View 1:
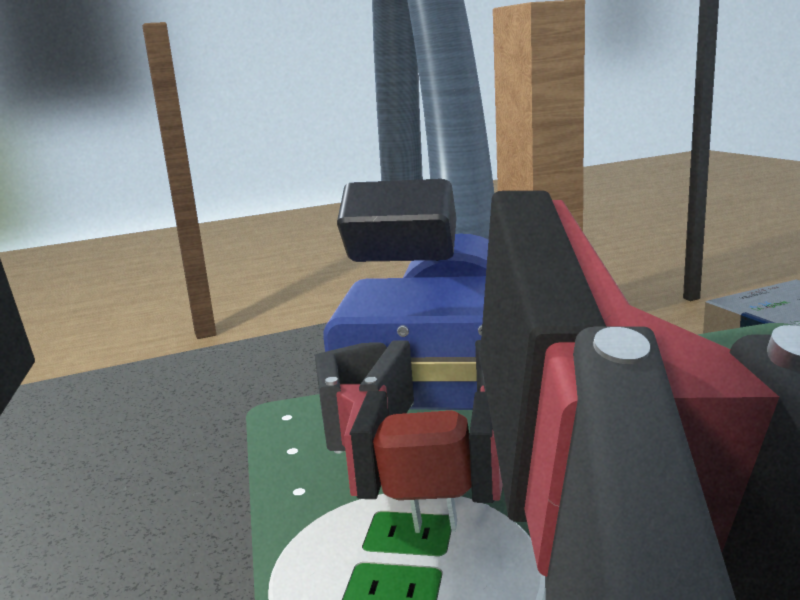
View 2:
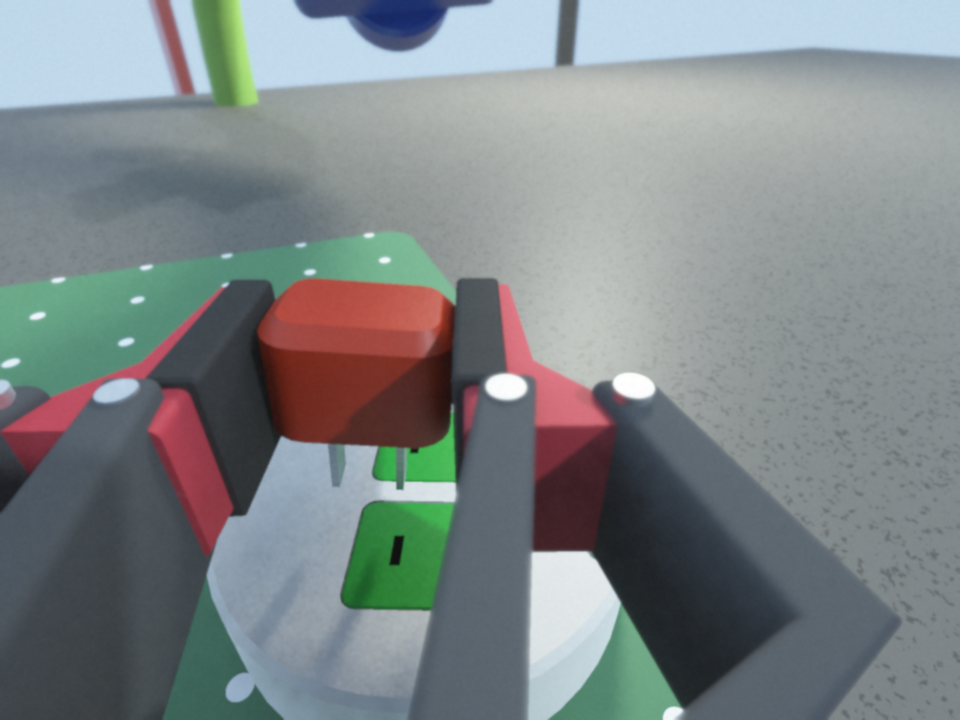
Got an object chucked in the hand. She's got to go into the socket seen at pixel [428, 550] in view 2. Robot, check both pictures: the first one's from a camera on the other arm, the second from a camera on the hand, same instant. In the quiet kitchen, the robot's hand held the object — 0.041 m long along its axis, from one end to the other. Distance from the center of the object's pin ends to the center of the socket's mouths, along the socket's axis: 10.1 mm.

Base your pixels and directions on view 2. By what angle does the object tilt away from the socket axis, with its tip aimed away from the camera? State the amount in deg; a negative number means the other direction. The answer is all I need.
+1

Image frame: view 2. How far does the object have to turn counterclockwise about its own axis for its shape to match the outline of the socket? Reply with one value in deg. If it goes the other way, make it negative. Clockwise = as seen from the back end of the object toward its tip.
-2

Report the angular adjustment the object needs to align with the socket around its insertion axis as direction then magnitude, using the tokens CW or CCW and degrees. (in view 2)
CW 2

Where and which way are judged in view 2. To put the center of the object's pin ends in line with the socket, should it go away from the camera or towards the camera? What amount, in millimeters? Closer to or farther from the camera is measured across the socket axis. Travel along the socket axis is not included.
towards, 12.5 mm

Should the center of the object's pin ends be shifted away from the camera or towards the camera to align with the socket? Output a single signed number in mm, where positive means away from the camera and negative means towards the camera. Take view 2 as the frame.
-12.5

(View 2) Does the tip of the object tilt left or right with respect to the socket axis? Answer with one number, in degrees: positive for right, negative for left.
-5

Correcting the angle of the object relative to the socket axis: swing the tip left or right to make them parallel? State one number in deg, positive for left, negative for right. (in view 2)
-5
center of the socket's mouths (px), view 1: [408, 532]
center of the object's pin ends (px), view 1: [436, 527]
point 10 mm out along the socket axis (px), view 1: [407, 509]
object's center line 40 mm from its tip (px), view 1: [419, 425]
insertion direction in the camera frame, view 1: [0.07, 0.94, 0.32]
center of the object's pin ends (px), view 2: [370, 477]
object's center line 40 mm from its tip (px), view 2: [363, 308]
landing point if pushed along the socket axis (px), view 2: [376, 510]
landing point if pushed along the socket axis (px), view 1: [438, 551]
